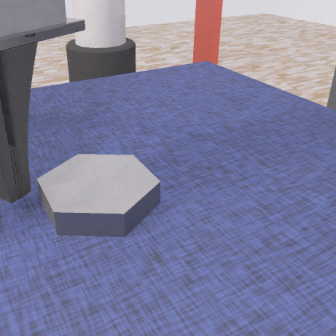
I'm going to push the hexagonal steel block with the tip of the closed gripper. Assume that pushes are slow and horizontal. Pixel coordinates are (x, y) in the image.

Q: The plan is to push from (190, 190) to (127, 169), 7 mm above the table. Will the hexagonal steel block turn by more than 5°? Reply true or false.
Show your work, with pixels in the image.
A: In the image, it goes mostly left.
The center of mass is at (99, 191).
The push's line passes above the center of mass.
Pushing left, above the center of mass, turns it counterclockwise.
Answer: true
